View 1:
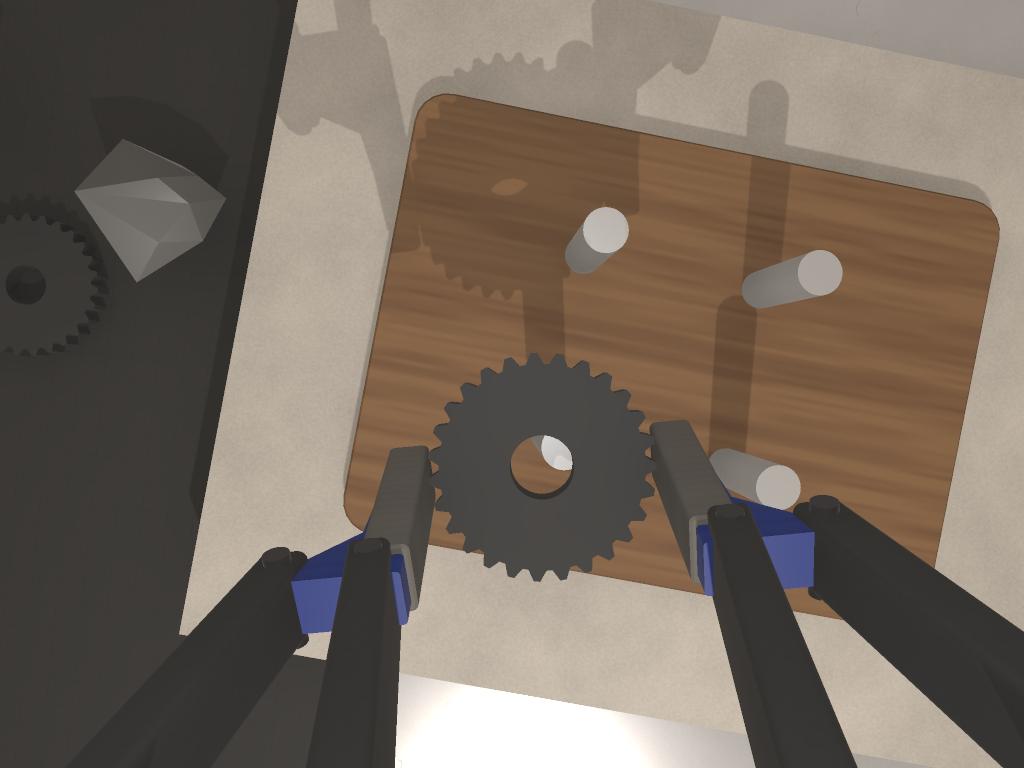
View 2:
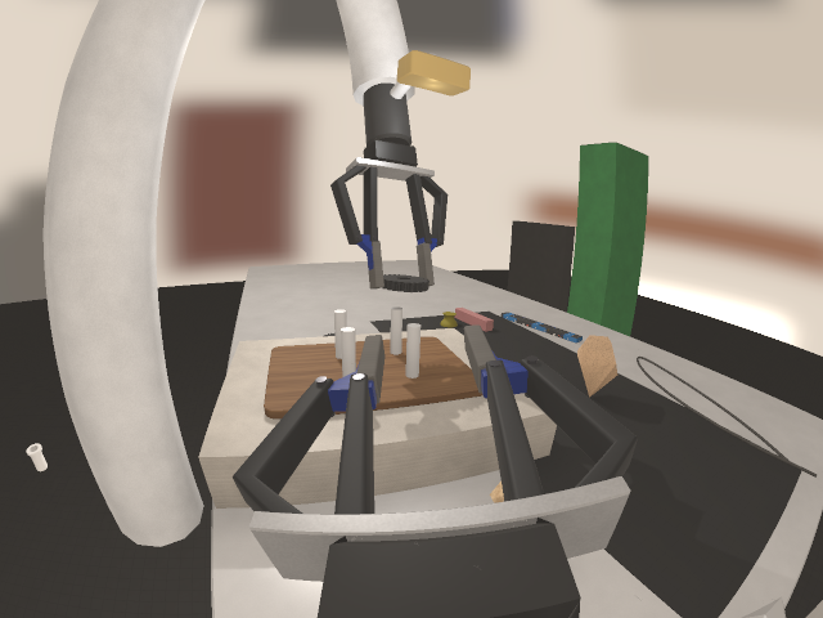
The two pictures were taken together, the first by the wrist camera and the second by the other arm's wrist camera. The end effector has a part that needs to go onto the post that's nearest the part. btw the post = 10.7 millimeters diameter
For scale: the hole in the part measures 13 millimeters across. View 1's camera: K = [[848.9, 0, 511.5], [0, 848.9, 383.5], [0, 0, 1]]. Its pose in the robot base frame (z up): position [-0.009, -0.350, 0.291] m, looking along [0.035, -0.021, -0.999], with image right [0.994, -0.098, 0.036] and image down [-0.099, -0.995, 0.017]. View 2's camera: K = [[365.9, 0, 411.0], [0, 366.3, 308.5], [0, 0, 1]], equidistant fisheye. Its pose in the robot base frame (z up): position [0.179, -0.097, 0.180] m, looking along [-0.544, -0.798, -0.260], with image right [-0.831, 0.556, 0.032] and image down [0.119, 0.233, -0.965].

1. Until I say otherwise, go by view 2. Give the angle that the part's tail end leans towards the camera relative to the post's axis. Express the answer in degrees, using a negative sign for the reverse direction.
-2
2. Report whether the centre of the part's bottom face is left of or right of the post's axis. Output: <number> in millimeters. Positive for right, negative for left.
5.3
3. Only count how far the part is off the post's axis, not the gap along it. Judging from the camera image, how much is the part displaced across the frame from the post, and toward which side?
5.3 mm toward the right
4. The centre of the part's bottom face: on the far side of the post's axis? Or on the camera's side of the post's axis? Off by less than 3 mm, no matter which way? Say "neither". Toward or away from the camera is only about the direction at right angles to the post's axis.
far side
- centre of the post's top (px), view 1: (564, 447)
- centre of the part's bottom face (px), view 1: (541, 463)
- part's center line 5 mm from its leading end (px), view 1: (541, 465)
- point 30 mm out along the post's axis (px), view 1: (579, 461)
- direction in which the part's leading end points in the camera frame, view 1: [0.02, -0.02, 1.00]
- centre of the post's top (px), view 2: (396, 308)
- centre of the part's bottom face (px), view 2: (403, 287)
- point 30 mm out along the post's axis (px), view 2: (397, 275)
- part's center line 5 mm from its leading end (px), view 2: (403, 281)
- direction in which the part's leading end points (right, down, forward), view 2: [-0.08, 0.97, 0.23]
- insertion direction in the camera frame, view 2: [-0.03, 0.97, 0.26]
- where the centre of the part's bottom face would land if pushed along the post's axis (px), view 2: (402, 307)
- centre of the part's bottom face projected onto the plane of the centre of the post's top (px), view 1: (535, 454)
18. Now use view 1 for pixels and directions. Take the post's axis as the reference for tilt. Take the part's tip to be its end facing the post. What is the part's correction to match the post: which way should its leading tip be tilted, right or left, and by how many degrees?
Left, 3 degrees
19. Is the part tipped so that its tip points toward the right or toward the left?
Its tip points toward the right.
